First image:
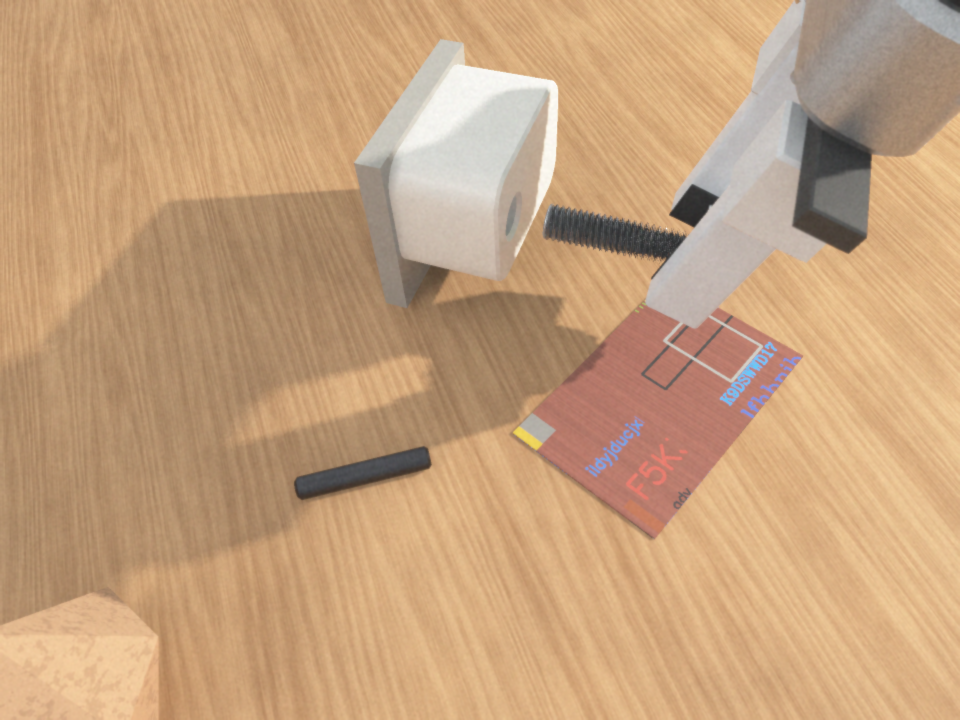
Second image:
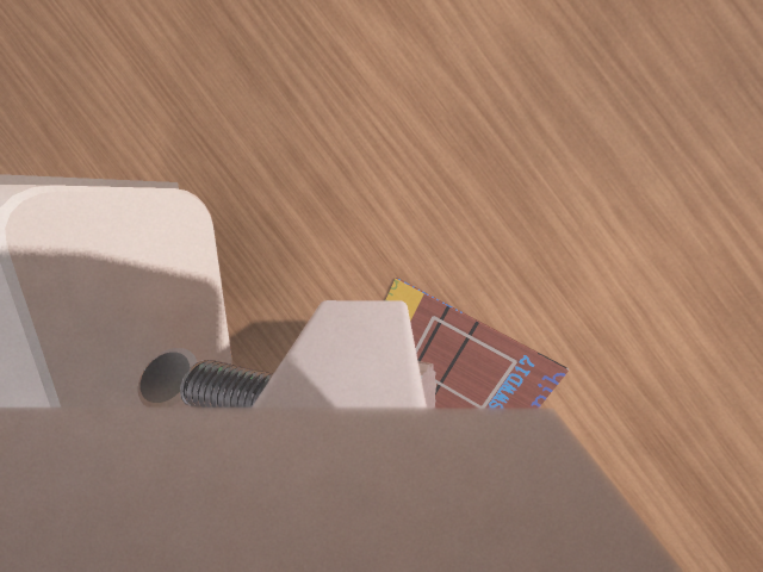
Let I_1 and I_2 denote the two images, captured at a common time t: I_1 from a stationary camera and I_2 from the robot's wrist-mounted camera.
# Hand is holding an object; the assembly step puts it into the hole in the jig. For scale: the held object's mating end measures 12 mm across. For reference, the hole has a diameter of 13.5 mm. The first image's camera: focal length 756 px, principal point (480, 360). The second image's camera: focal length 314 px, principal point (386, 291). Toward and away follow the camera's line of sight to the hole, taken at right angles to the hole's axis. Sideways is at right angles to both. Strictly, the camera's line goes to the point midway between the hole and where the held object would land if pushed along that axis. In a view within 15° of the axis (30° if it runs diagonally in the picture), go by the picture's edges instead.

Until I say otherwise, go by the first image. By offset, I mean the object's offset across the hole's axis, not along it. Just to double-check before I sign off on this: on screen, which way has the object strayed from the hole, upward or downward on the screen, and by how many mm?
Upward, 0.9 mm
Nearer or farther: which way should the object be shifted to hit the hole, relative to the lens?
Nearer
